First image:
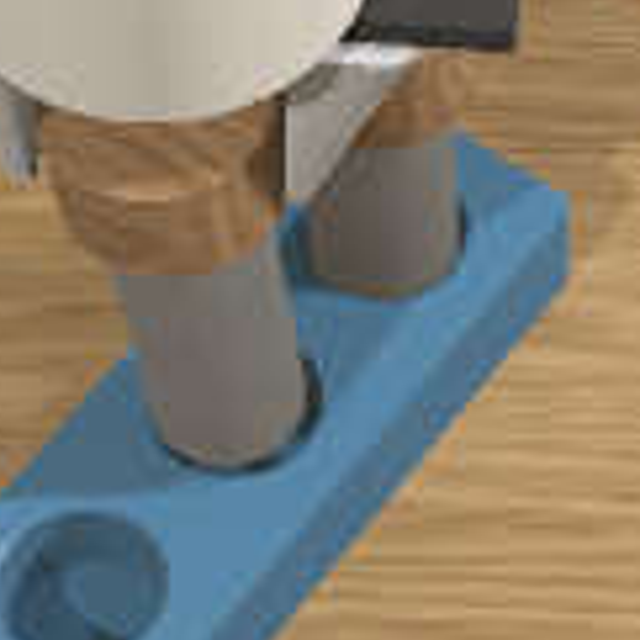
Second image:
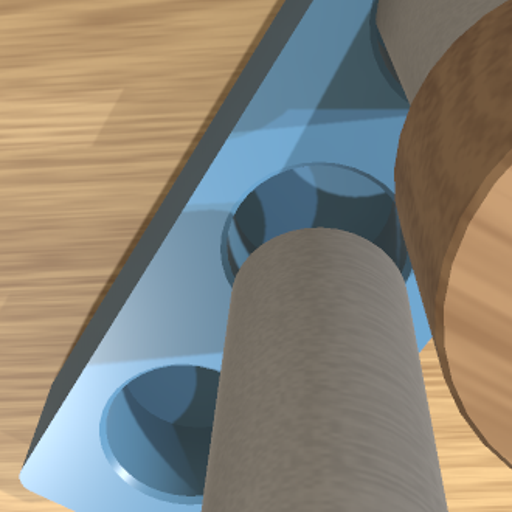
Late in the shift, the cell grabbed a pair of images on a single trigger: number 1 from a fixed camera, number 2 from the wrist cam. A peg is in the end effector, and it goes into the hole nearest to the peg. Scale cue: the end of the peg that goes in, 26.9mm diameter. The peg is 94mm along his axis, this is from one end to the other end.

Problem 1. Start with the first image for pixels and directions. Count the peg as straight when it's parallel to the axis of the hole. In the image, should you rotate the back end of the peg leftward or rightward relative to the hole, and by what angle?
Rightward, 2°

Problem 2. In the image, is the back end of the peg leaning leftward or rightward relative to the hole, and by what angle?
Leftward, 2°

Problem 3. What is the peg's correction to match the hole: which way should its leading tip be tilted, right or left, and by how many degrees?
Left, 2 degrees

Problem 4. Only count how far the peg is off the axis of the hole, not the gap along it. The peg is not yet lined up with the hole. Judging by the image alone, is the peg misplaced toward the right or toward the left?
Toward the left

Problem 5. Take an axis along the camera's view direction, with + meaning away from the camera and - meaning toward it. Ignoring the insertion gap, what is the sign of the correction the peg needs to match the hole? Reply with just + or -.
+
